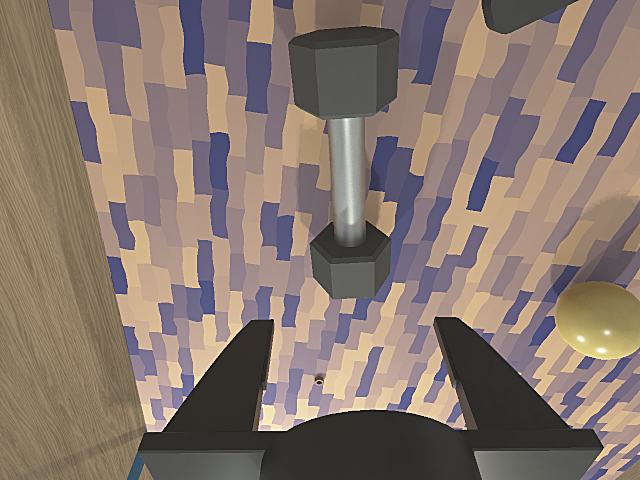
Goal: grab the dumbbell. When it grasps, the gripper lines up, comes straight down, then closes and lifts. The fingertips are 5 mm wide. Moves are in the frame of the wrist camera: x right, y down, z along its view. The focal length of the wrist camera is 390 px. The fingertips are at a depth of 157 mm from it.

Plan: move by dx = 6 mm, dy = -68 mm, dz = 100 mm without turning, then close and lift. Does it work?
No.
